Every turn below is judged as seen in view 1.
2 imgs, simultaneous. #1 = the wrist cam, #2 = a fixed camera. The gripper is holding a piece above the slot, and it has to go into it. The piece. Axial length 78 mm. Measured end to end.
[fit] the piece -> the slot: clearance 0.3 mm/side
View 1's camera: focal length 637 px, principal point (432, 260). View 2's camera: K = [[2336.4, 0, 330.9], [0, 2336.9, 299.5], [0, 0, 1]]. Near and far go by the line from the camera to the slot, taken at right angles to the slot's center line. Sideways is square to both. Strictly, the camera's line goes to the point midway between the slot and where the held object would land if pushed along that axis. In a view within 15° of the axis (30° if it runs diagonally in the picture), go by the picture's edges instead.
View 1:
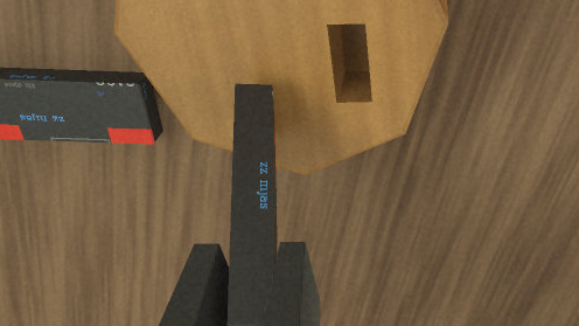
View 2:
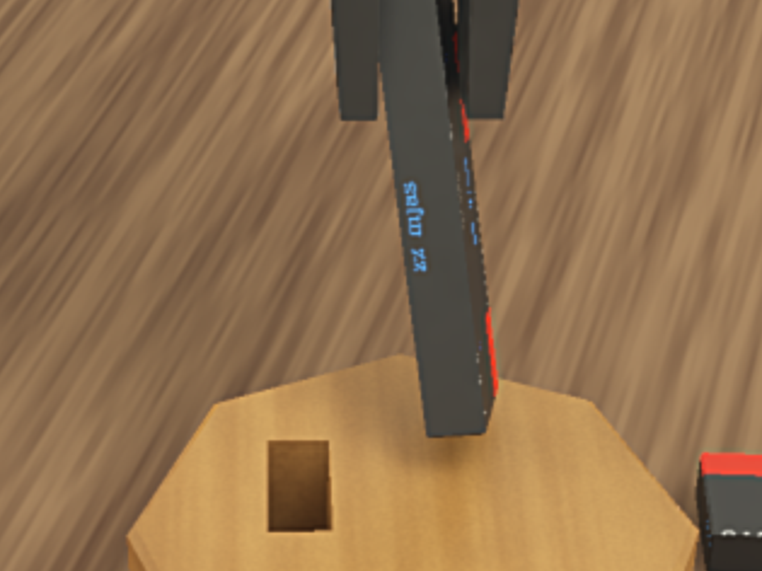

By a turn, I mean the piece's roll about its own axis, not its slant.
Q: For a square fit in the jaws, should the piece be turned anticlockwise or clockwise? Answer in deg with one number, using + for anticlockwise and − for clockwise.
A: 11

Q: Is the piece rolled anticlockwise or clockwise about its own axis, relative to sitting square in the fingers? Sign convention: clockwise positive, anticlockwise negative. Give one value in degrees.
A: 11
